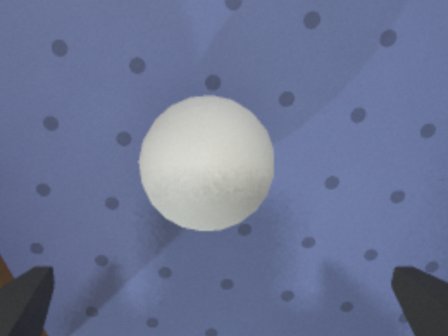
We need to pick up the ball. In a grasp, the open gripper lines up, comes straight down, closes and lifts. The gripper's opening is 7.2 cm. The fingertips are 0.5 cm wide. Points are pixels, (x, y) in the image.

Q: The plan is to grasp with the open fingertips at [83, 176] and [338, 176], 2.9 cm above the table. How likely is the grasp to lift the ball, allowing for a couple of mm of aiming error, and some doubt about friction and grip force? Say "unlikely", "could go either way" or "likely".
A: could go either way
